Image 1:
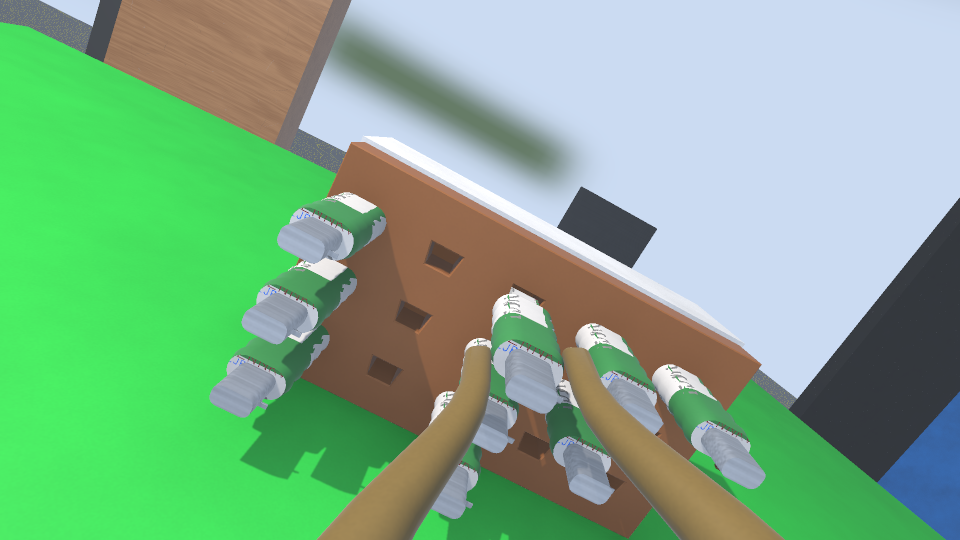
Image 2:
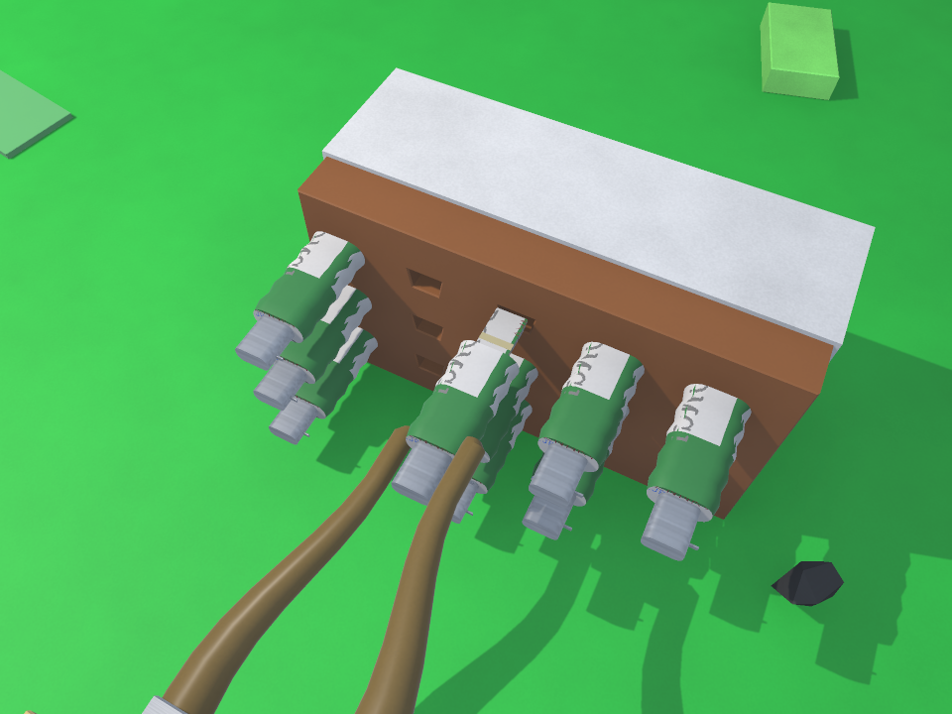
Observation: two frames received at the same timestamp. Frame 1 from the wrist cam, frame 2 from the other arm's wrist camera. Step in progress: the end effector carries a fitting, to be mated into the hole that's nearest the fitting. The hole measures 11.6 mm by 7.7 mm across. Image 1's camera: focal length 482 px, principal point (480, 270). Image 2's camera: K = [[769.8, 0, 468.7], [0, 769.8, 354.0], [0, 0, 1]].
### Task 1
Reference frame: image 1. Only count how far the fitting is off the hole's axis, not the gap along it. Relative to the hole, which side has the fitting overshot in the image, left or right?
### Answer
Left

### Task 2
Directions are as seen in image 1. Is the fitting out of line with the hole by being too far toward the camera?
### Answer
Yes
